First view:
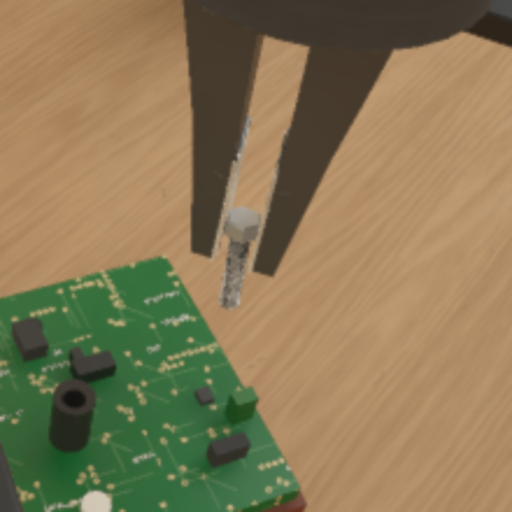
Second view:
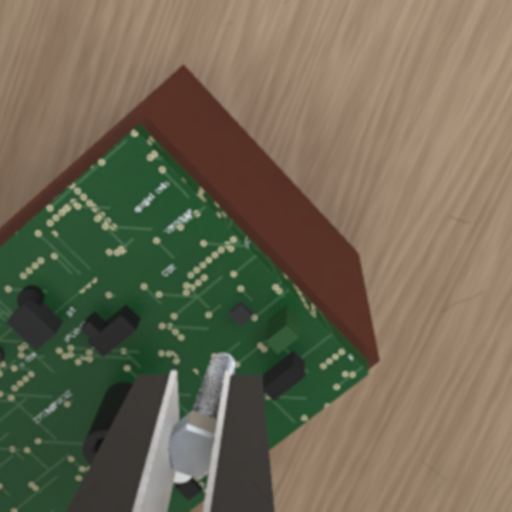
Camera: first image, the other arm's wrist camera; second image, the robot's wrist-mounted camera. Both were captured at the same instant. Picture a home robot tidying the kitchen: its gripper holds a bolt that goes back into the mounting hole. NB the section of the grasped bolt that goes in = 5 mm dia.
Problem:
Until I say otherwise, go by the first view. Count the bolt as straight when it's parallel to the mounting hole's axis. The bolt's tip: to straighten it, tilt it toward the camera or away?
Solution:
Away, by 7°.

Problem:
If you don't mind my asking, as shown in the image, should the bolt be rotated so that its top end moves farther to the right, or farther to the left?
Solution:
Its top end should move 3° farther to the right.

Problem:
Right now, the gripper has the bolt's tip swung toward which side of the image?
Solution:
Right

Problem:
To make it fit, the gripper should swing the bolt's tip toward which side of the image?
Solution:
Left

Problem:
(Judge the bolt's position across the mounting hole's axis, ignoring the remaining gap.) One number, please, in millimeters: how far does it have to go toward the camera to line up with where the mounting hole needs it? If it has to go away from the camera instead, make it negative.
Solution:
+27.0 mm

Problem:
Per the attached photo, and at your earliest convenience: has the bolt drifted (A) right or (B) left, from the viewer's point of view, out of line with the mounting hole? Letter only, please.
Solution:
A

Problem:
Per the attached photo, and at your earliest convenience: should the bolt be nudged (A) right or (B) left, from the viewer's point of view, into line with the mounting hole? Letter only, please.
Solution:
B
